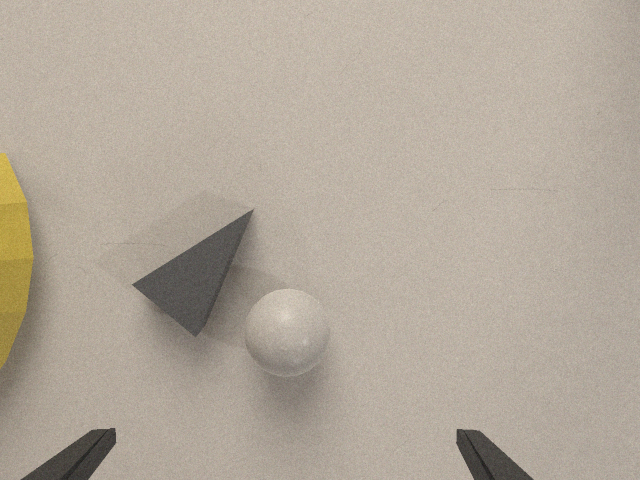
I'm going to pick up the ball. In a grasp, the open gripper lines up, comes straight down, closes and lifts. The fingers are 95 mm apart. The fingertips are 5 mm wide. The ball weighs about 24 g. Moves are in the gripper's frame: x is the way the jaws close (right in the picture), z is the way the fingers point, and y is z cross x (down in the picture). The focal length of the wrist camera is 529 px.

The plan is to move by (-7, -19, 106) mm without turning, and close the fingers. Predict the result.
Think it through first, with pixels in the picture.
Open fingertips: (185, 287) and (385, 287)
Their height above the table: 27 mm
Way in: clear.
Between the pads: nothing. They close 1 mm to the side of it.
Answer: The fingers miss it, and close on air.

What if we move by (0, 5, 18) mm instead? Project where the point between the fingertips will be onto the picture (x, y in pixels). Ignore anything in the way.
(290, 421)

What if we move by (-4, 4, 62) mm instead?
(287, 368)
